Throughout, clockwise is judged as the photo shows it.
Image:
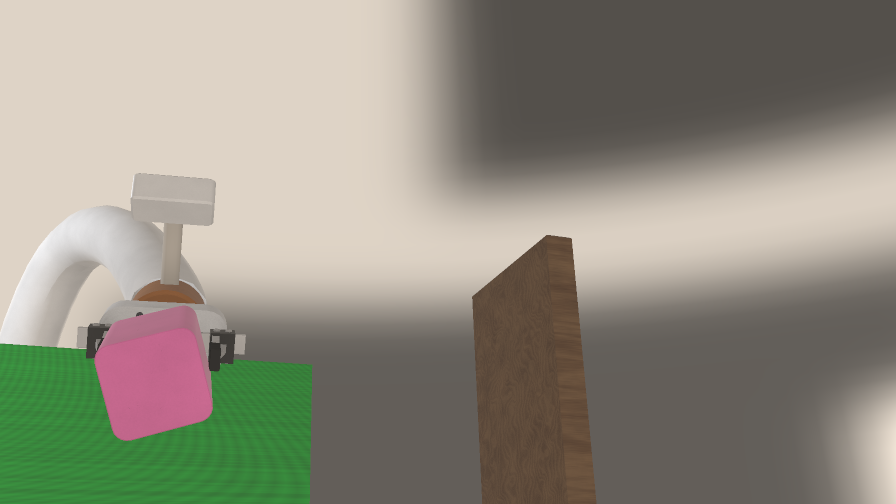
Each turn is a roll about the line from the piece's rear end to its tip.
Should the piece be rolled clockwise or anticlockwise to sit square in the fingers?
Clockwise

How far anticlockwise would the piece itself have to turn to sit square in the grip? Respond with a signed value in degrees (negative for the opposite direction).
-17

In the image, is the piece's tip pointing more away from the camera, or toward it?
Toward
